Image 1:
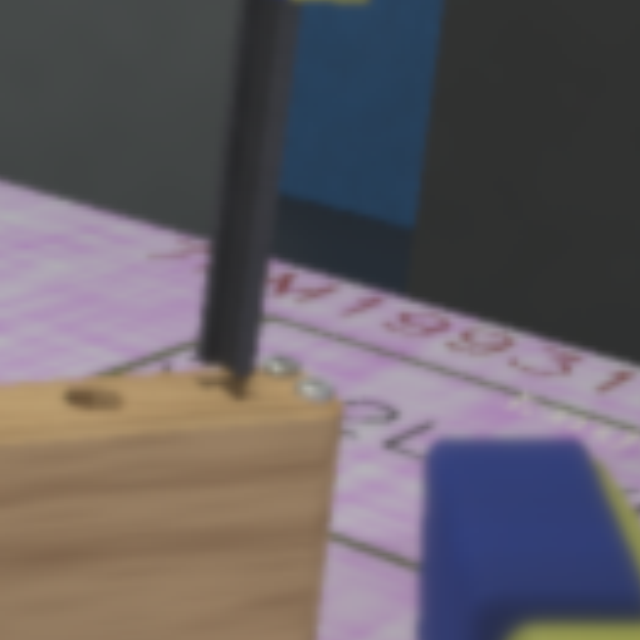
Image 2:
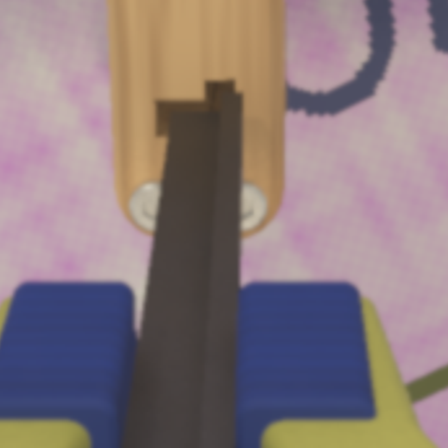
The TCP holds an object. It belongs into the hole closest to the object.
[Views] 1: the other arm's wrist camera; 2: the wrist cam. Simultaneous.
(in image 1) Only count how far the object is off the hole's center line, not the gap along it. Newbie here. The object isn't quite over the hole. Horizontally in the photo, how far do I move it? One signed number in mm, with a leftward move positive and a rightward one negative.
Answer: -1 mm
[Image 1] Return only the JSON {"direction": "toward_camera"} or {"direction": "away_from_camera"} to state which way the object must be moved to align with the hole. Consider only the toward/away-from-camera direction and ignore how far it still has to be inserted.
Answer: {"direction": "toward_camera"}
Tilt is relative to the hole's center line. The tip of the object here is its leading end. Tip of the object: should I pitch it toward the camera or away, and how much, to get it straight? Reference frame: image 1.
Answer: Away, 2°
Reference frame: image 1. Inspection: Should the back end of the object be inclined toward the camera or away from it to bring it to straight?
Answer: The back end should be inclined 2° toward the camera.
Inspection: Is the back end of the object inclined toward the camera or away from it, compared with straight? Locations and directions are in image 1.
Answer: The back end is inclined 2° away from the camera.
